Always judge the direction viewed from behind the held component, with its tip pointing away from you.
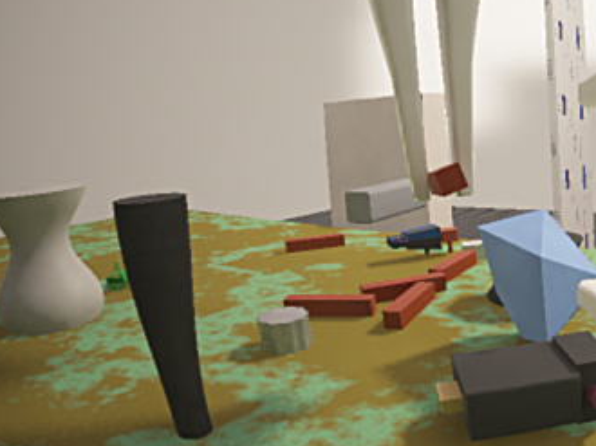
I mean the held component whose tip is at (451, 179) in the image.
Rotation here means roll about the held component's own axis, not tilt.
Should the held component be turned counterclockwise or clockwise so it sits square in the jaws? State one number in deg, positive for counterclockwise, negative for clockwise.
17
